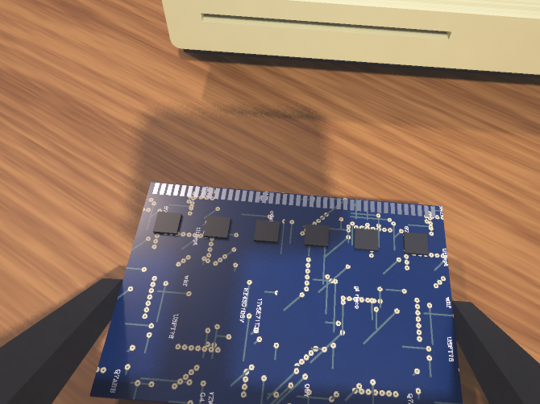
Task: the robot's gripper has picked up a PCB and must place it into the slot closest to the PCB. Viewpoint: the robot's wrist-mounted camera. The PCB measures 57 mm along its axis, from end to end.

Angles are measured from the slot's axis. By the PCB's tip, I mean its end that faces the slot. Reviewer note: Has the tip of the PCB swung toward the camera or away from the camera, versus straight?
The tip has swung 5.1° toward the camera.

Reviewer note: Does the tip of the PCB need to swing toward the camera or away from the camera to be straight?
The tip needs to swing 5.1° away from the camera.

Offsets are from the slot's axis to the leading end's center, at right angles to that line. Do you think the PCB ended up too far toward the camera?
No

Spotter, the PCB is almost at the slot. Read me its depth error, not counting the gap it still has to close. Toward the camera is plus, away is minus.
-15.0 mm

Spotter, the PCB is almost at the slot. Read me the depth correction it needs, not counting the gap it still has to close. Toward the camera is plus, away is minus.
+15.0 mm

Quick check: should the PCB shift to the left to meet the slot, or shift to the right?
It should shift to the right.
